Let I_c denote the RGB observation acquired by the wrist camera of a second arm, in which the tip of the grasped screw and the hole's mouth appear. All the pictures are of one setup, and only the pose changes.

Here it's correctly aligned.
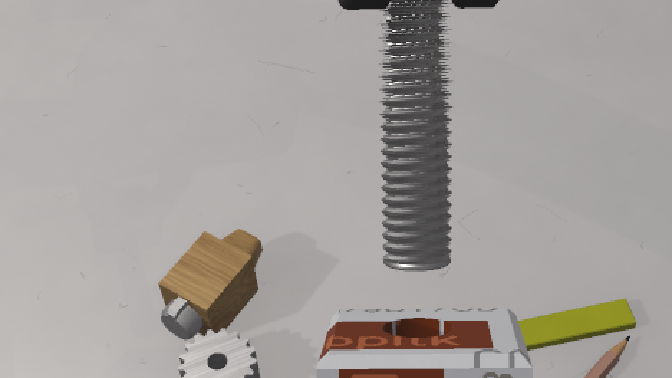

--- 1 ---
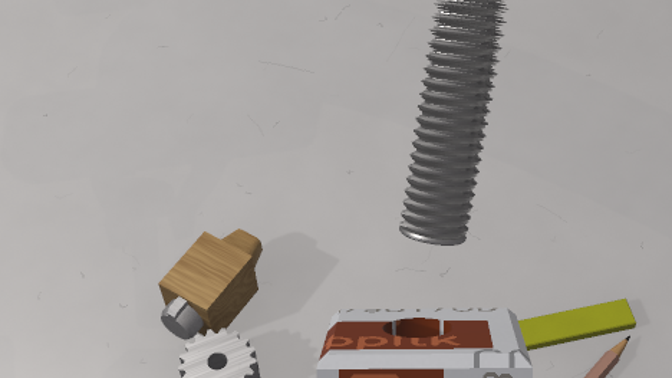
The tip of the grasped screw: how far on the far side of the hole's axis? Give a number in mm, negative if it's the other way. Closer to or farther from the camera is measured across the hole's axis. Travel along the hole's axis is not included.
+1.3
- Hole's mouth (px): [417, 327]

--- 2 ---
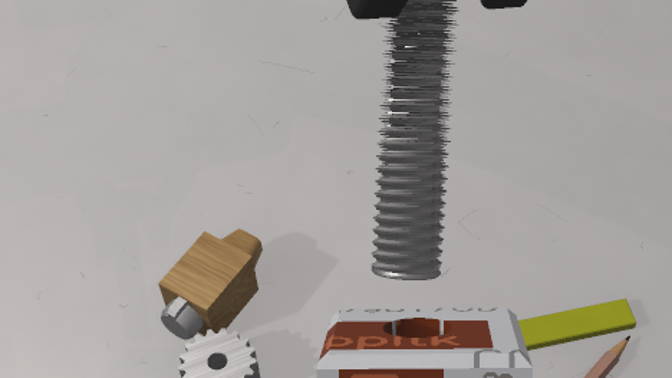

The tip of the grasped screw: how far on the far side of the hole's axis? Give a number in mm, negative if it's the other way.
-4.6
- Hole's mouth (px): [417, 327]

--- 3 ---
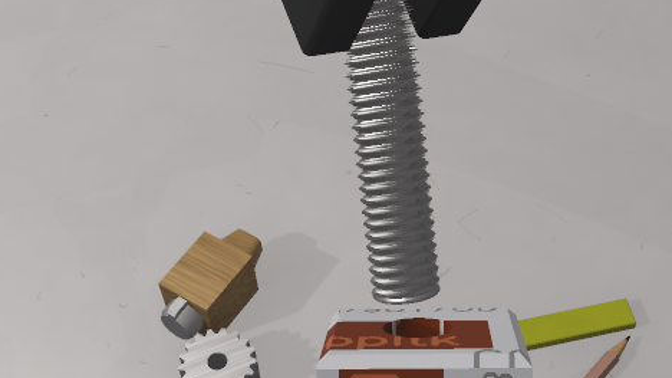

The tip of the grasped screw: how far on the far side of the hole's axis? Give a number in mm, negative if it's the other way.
-1.2
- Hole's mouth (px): [417, 327]

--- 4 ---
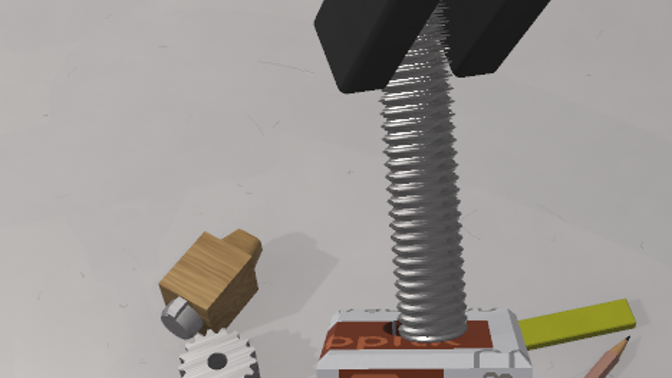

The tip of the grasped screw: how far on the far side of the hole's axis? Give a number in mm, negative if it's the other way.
-4.9
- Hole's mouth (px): [417, 327]

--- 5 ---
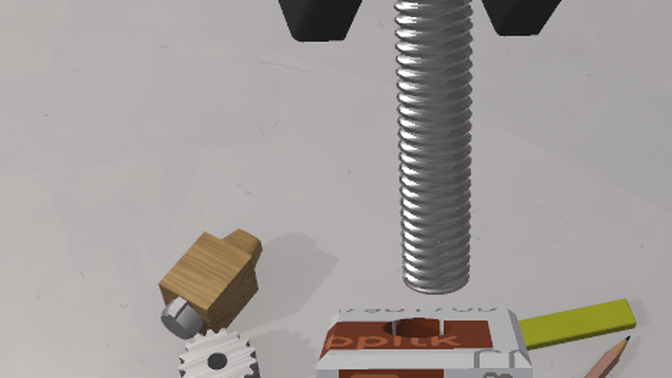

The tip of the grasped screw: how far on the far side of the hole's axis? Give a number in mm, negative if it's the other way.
+3.3
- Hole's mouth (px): [417, 327]

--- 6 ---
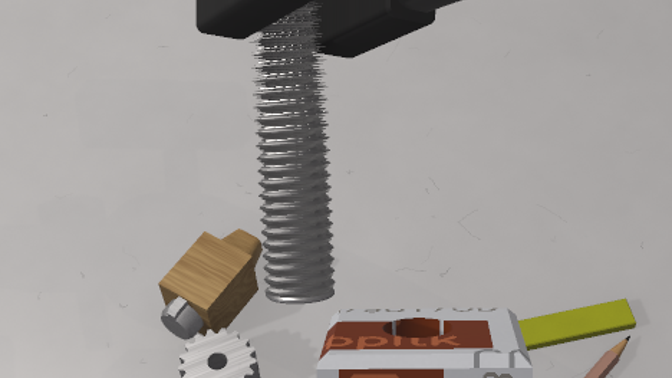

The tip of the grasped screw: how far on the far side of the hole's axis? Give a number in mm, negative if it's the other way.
-3.8
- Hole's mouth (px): [417, 327]

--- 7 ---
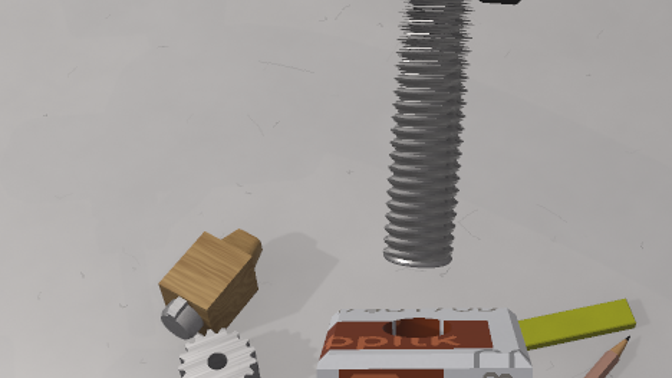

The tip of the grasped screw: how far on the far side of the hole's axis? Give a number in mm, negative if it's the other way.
-3.0
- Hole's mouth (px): [417, 327]
